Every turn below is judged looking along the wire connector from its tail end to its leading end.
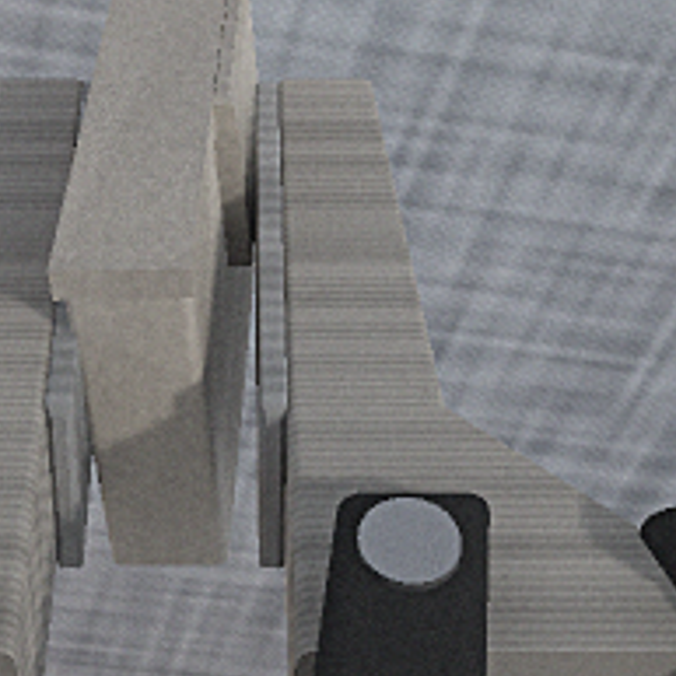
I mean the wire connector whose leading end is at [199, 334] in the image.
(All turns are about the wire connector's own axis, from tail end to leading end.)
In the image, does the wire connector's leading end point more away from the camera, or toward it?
away

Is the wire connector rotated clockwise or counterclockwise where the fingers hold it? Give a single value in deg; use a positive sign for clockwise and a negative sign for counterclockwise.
4

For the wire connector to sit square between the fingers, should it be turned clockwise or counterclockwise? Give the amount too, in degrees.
counterclockwise, 4 degrees
